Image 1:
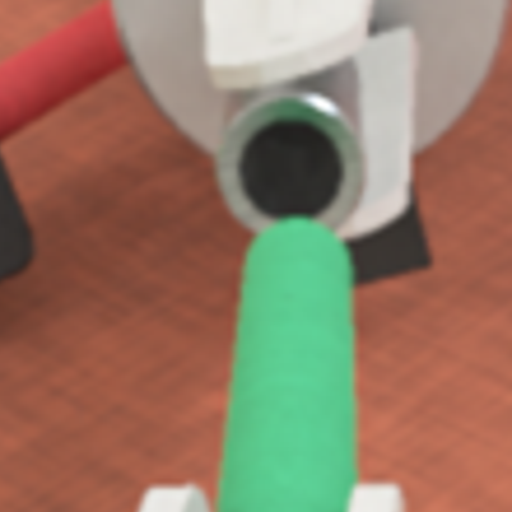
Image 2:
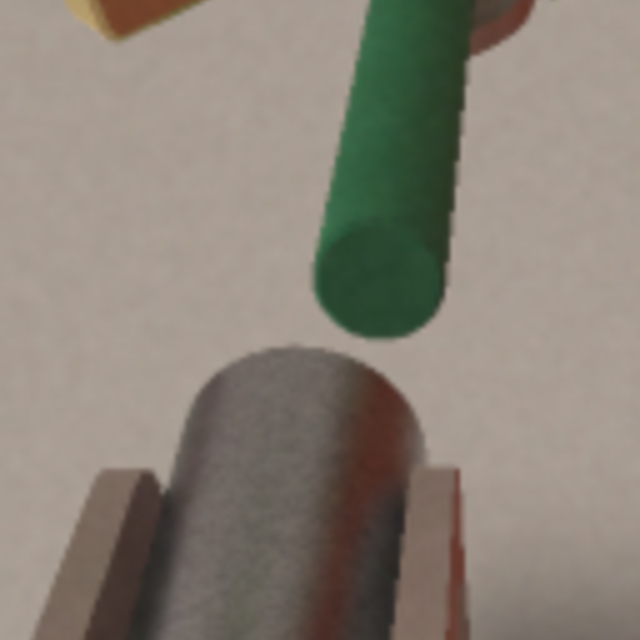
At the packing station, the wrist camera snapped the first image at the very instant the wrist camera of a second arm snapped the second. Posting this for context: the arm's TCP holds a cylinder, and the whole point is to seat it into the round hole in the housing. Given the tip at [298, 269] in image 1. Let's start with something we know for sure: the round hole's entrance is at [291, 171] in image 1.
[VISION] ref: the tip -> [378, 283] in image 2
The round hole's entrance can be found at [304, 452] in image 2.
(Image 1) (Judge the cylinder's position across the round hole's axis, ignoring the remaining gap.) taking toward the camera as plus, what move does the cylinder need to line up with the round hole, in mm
+3.6 mm

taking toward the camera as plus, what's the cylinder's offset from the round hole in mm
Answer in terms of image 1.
-3.6 mm

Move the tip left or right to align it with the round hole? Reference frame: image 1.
Left

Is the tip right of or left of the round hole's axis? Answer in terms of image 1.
Right
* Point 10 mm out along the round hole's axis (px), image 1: [289, 193]
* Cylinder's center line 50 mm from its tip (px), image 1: [290, 447]
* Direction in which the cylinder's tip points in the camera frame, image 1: [-0.03, -0.50, 0.87]
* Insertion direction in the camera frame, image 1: [-0.04, -0.49, 0.87]
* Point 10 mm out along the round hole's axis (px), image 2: [316, 386]
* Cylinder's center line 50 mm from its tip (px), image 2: [412, 61]
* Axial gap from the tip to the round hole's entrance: 27.7 mm
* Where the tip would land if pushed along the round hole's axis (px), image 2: [354, 453]
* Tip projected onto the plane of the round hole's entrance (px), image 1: [300, 200]

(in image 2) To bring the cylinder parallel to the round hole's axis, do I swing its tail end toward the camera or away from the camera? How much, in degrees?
Away, 0.4 degrees
